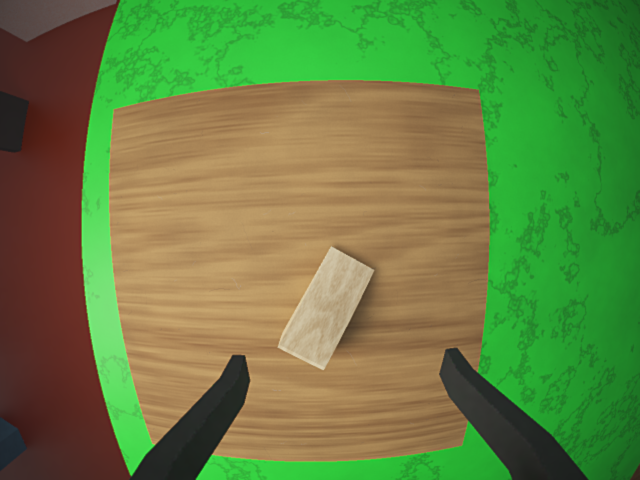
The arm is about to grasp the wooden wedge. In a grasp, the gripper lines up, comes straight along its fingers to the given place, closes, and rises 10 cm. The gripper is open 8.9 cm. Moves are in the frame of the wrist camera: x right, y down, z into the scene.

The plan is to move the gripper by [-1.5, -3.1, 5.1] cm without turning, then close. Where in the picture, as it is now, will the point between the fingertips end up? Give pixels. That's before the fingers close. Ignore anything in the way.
[314, 284]

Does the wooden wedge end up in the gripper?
No.

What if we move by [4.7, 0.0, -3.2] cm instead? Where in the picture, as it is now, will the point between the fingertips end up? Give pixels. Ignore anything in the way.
[476, 392]

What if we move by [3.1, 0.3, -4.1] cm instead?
[446, 416]
